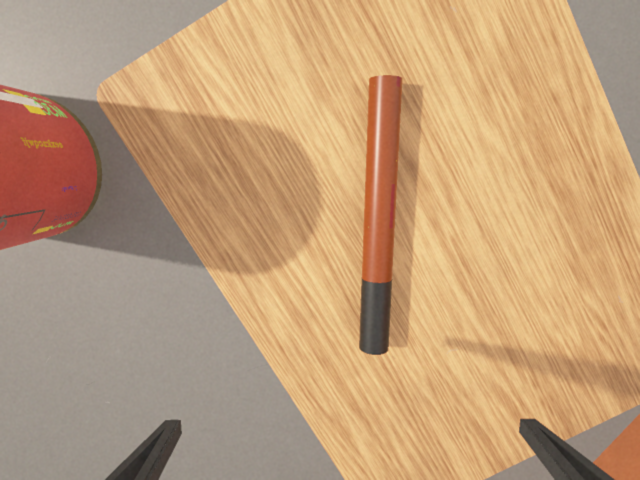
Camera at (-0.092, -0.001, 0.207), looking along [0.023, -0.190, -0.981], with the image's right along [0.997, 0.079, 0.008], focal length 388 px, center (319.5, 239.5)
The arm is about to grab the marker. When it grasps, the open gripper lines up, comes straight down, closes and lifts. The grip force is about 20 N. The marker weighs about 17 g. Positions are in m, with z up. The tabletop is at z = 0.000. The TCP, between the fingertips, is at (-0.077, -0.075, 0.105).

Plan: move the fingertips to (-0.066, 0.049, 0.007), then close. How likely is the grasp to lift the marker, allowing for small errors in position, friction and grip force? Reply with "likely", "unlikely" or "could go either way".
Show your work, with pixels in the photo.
Open fingertips: (277, 63) and (482, 64)
Their height above the table: 0.007 m
Way in: clear.
Between the pads: nothing. They close 0.005 m to the side of it.
Answer: unlikely
